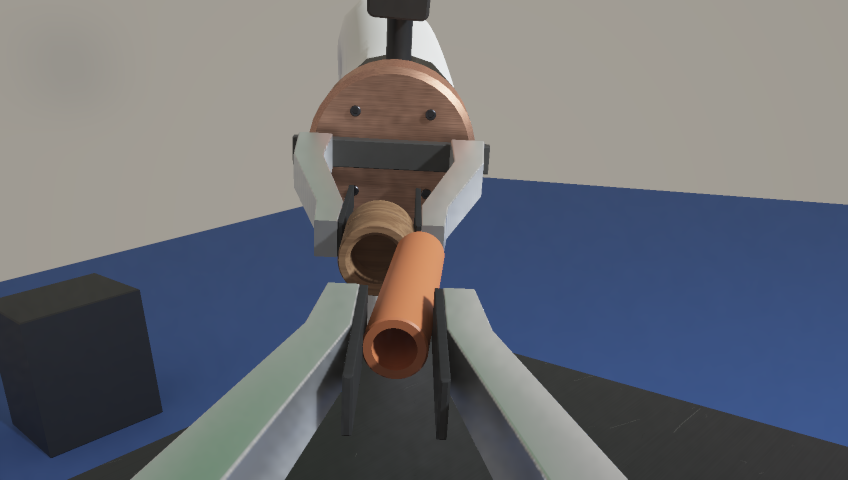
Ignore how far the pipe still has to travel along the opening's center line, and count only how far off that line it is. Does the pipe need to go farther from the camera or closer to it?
Farther from the camera, by 4.2 mm.
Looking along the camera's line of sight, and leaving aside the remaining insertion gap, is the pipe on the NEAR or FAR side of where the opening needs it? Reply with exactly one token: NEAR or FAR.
NEAR
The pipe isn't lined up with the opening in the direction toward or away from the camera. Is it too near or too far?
Too near
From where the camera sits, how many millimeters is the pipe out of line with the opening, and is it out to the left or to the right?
12.4 mm, to the right
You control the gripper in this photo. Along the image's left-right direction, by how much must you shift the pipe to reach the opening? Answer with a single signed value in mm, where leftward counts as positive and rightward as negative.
+12.4 mm
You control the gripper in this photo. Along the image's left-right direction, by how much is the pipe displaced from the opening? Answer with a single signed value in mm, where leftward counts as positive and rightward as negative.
-12.4 mm
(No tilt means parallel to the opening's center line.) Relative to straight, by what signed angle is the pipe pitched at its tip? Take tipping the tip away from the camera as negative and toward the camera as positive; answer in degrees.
-2.6°
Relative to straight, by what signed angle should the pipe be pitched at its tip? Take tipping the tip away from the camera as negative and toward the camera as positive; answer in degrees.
+2.6°
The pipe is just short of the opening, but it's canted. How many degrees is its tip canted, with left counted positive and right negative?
-5.1°
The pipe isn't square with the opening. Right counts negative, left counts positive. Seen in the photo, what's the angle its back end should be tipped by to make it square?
-5.1°
